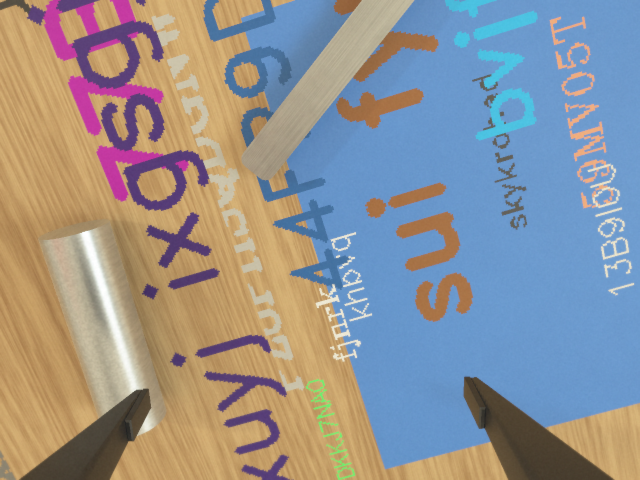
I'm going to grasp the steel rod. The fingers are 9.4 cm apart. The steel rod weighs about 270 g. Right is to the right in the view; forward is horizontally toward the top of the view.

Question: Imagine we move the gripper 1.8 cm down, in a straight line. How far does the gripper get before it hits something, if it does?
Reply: All the way

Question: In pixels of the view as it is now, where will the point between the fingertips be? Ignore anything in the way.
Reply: (307, 362)

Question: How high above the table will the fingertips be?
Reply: 3.3 cm
